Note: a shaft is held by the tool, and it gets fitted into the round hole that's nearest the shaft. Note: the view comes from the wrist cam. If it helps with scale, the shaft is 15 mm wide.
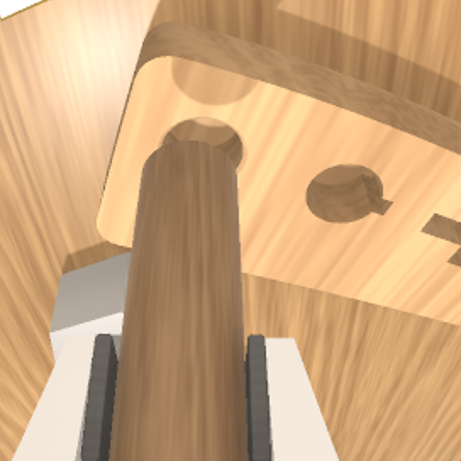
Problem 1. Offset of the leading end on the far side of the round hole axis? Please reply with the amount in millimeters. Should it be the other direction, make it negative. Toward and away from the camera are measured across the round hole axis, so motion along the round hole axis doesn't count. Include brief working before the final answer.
Leading end at [189, 178], round hole at [202, 154]
Gap along the axis ≈ 18.8 mm
Pushed straight in, it lands at [192, 114]
Its miss has a component of 39.6 px closer to the camera
Scale that way ≈ 4.33 px/mm
Offset = 39.6 / 4.33 = 9.1 mm
So: -9.1
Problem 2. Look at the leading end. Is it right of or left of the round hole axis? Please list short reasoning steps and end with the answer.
Leading end at [189, 178], round hole at [202, 154]
Gap along the axis ≈ 18.8 mm
Pushed straight in, it lands at [192, 114]
Its miss has a component of 11.3 px left
Scale that way ≈ 5.39 px/mm
Offset = 11.3 / 5.39 = 2.1 mm
So: left
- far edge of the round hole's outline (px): [200, 185]
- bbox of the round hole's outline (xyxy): [161, 120, 243, 185]
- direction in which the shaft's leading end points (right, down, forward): [0.01, -0.82, 0.57]
